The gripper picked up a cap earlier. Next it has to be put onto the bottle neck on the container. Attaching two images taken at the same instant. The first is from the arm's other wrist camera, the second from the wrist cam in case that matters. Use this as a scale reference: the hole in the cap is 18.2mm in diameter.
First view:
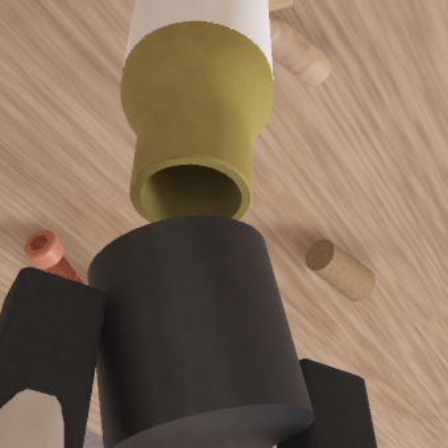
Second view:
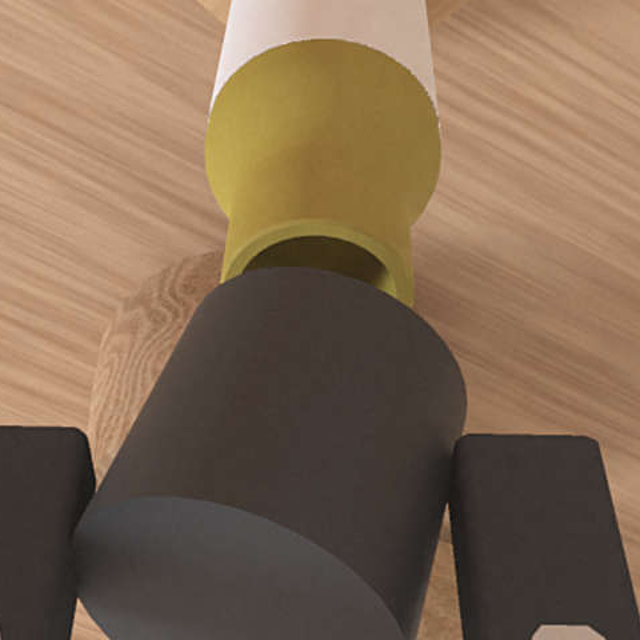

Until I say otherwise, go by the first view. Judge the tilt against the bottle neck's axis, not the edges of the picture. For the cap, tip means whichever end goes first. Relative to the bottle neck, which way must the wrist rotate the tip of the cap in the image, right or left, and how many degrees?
Right, 12.9 degrees

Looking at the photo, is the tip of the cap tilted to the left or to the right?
To the left.

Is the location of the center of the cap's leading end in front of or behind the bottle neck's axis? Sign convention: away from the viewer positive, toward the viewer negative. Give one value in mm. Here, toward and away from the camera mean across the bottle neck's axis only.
0.6

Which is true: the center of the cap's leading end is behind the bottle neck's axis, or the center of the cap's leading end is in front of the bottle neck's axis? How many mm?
behind, 0.6 mm

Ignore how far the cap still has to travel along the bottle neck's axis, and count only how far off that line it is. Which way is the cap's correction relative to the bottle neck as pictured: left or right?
Right

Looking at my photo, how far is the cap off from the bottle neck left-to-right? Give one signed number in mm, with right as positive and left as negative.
-1.2 mm

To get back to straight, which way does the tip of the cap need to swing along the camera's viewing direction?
Away from the camera
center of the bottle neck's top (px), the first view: [190, 198]
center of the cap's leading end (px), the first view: [178, 263]
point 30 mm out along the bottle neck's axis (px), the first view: [178, 413]
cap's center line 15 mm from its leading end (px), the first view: [199, 378]
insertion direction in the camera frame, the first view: [0.03, -0.73, 0.68]
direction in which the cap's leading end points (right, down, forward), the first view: [-0.19, -0.79, 0.58]
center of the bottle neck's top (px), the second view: [316, 297]
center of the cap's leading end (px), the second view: [323, 377]
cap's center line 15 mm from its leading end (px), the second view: [265, 530]
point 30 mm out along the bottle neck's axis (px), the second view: [303, 606]
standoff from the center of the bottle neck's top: 10.5 mm
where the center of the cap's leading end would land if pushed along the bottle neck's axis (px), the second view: [326, 289]
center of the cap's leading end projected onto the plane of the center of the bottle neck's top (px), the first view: [182, 200]

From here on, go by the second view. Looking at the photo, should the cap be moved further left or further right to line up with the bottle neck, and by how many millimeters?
Further left, 0.8 mm

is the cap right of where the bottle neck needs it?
yes

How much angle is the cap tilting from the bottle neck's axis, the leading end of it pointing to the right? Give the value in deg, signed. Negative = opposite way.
14.2

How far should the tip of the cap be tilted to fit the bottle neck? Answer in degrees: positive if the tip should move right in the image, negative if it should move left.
-14.2°
